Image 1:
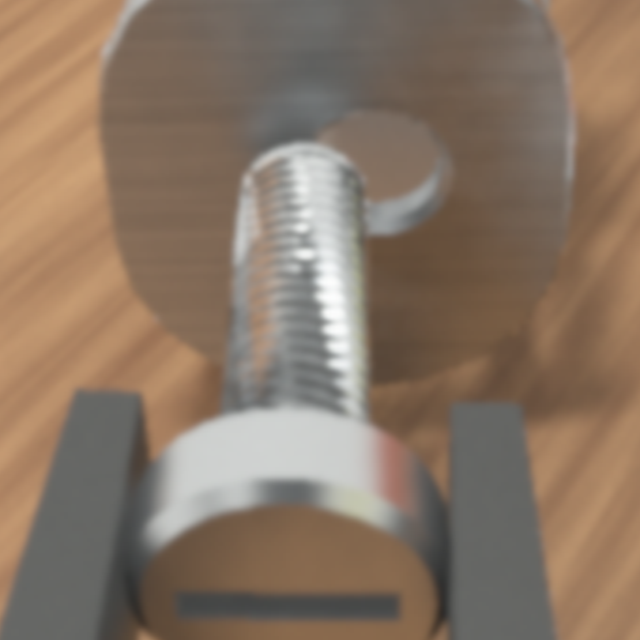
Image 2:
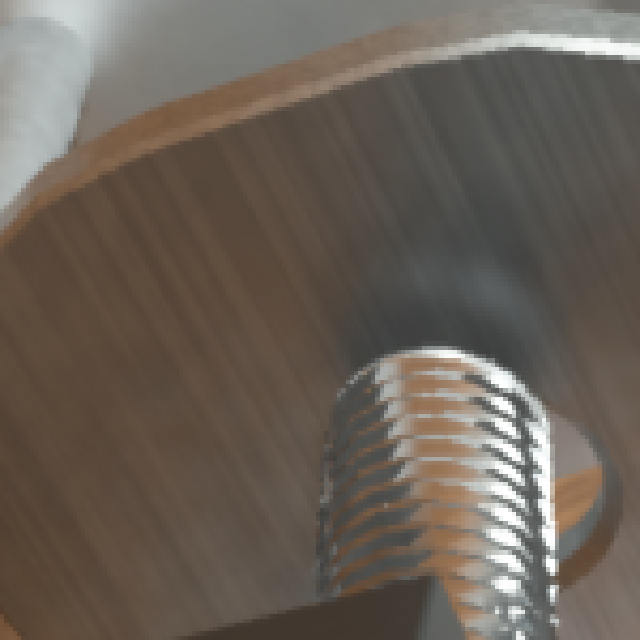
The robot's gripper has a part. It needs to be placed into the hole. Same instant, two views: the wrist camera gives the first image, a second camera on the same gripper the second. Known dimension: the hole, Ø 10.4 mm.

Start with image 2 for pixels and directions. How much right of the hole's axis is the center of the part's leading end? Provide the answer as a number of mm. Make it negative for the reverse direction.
-2.5
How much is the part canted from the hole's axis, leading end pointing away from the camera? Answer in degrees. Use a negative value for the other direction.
+1
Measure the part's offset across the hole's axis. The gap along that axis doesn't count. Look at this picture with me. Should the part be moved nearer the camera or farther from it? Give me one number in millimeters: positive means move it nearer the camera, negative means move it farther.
-5.0 mm
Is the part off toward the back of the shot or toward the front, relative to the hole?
Toward the front
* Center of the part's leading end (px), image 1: (304,194)
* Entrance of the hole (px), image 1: (376,173)
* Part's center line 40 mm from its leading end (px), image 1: (288,580)
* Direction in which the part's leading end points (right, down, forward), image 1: [-0.07, -0.52, 0.85]
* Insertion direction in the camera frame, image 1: [-0.07, -0.56, 0.83]
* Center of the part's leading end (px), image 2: (437,438)
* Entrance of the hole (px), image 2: (488,500)
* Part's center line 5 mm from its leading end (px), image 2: (436,504)
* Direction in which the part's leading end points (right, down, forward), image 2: [-0.08, -0.60, 0.79]
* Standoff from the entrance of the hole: 2.6 mm
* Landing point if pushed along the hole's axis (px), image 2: (440,404)
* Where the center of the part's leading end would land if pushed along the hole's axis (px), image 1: (305,174)
